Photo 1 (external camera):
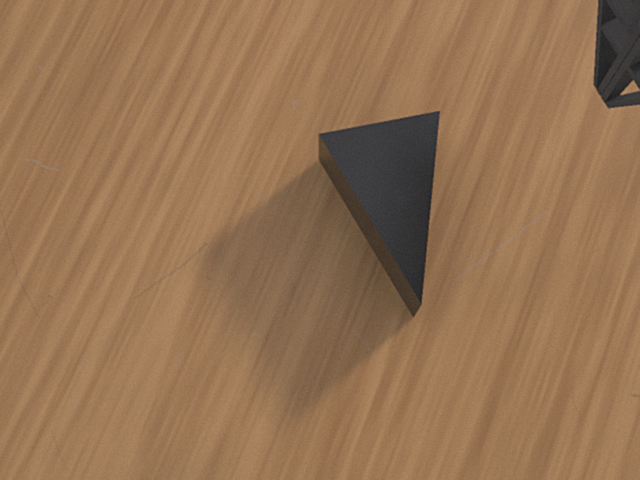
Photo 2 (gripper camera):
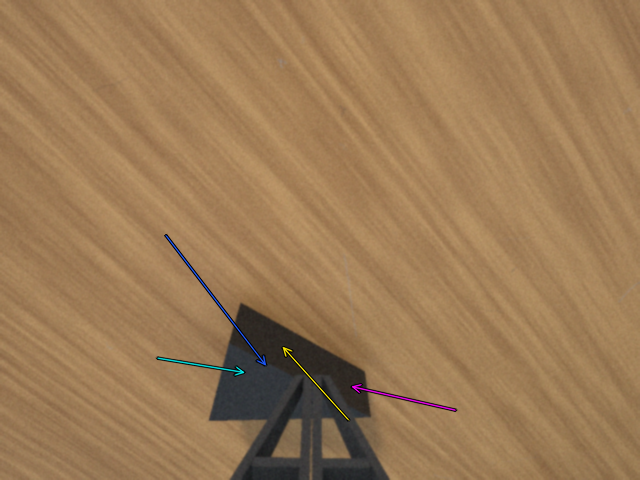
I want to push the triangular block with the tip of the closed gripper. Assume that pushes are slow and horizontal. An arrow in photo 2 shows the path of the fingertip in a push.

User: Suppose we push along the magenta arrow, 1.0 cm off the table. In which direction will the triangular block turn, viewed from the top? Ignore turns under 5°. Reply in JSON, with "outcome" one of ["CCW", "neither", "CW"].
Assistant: {"outcome": "neither"}
